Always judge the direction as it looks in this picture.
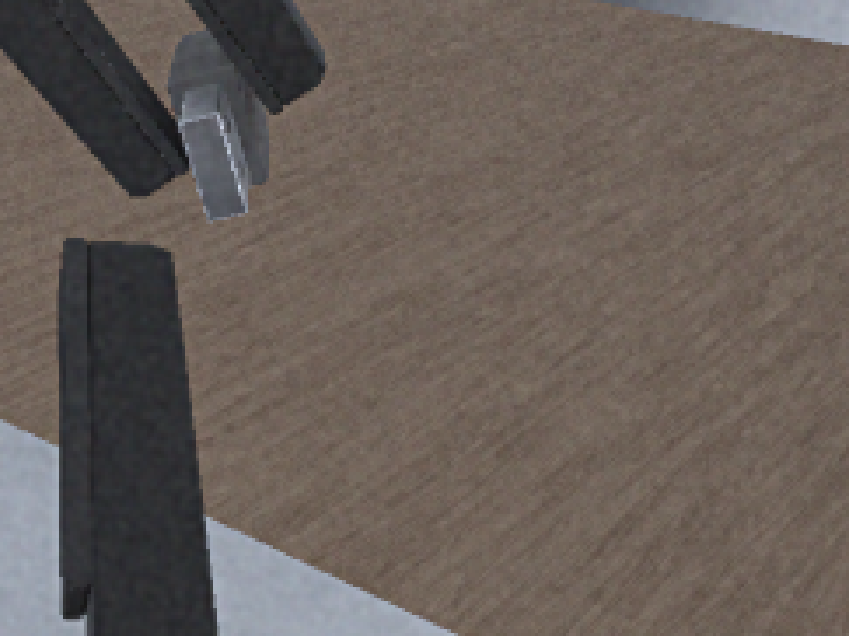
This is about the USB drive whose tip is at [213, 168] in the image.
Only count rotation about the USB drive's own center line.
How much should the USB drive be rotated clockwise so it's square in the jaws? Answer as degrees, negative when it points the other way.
-20
